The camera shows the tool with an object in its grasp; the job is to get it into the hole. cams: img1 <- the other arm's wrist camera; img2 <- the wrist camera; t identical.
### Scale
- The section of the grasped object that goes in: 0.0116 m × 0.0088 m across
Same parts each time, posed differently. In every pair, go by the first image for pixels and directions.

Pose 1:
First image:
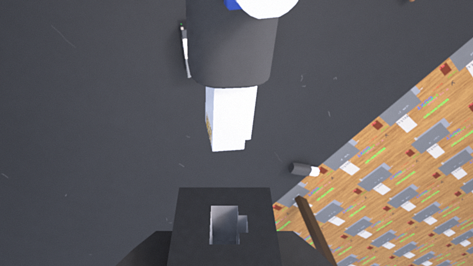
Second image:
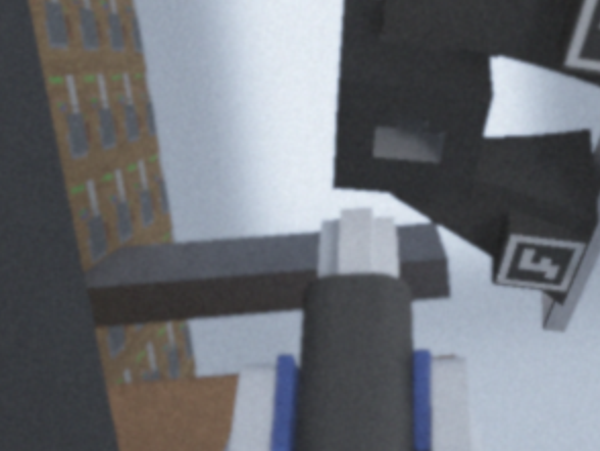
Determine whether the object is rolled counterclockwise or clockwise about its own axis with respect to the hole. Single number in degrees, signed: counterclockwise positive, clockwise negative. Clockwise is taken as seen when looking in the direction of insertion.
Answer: 10
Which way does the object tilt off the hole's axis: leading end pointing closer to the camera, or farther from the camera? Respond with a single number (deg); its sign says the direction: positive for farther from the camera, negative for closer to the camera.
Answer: 0
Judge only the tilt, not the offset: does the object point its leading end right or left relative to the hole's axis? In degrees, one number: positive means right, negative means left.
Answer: -3
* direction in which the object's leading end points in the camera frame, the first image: [-0.05, 0.76, 0.65]
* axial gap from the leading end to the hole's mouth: 2.1 cm

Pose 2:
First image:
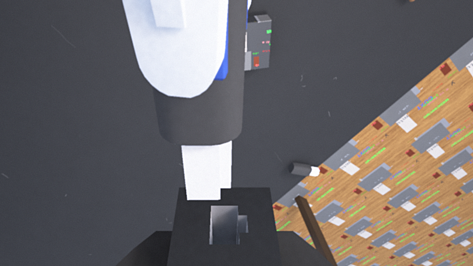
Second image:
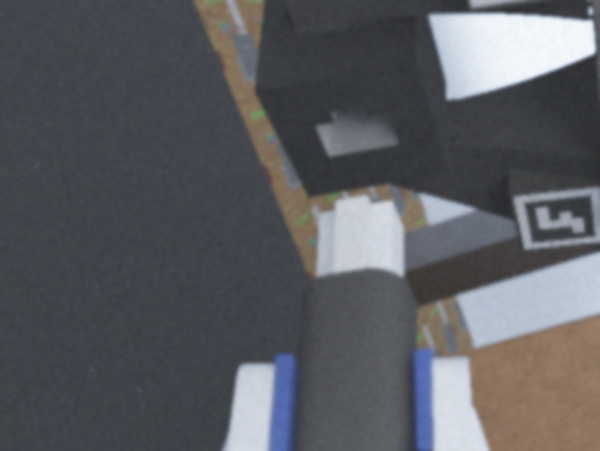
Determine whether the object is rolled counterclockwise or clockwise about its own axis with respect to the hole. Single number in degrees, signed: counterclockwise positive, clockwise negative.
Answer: 1
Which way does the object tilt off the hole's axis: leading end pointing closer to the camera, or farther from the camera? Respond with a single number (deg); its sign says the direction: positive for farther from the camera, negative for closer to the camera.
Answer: 0
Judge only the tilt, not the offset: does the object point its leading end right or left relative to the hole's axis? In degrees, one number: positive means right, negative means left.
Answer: 0
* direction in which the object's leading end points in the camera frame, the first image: [0.00, 0.76, 0.65]
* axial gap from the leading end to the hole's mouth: 1.4 cm

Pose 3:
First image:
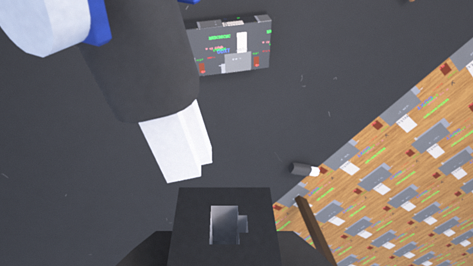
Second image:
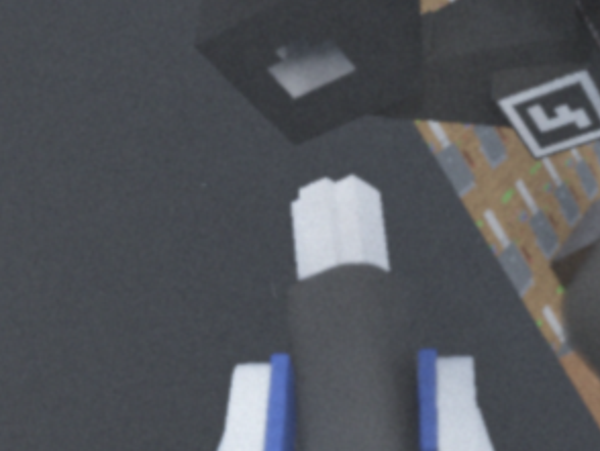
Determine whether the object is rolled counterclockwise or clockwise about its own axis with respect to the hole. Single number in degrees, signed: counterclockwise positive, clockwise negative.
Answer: 3
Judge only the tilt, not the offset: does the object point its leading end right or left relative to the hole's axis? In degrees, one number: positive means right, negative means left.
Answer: 13
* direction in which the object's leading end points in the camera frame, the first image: [0.22, 0.73, 0.64]
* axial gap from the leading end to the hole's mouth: 2.0 cm

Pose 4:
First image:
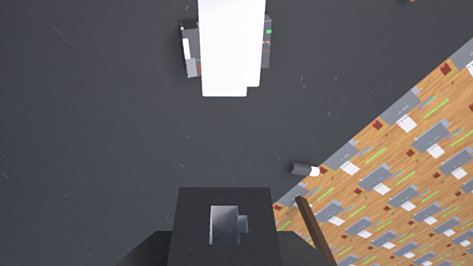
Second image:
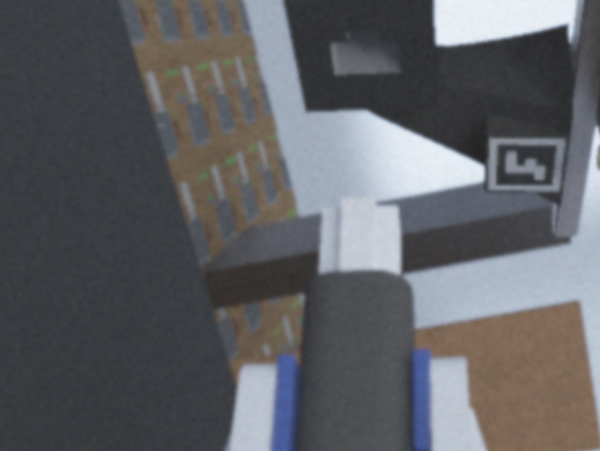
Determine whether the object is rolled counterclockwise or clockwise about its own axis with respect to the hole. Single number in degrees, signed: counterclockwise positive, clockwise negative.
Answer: 0
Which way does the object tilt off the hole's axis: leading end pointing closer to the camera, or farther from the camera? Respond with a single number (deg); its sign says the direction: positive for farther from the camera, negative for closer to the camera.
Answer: 0
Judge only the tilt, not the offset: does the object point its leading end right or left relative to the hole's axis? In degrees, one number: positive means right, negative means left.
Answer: 0
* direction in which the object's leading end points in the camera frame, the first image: [0.00, 0.76, 0.65]
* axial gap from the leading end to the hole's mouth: 3.7 cm
